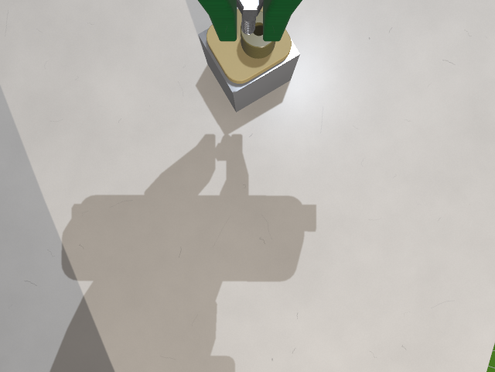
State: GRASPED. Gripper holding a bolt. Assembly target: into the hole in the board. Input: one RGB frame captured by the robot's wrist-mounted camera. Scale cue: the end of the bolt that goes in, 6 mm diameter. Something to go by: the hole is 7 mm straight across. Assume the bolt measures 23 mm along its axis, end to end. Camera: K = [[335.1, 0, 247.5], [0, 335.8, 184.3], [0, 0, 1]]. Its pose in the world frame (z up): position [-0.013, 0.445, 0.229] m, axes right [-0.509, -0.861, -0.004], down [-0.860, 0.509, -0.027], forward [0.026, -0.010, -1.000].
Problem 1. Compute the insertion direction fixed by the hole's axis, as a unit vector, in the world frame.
[0.00, 0.00, -1.00]
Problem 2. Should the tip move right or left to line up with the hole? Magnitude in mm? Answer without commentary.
Right, 5 mm
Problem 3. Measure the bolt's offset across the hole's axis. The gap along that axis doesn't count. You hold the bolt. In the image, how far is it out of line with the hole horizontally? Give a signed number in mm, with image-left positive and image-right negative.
+5 mm
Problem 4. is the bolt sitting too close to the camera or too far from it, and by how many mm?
too close to the camera, 12 mm
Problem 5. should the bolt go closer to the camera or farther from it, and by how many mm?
farther from the camera, 12 mm
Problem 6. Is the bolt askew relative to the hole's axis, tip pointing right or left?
Left
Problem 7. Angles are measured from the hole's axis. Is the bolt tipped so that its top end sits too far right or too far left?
right
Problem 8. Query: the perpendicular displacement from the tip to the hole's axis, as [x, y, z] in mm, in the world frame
[7.5, -10.6, 0.0]
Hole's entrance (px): (258, 29)
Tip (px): (248, 28)
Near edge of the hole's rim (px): (258, 35)
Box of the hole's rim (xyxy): [252, 22, 265, 35]
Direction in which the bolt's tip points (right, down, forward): [-0.03, 0.02, 1.00]
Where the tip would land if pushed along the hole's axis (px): (248, 52)
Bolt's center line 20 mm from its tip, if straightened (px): (247, 1)
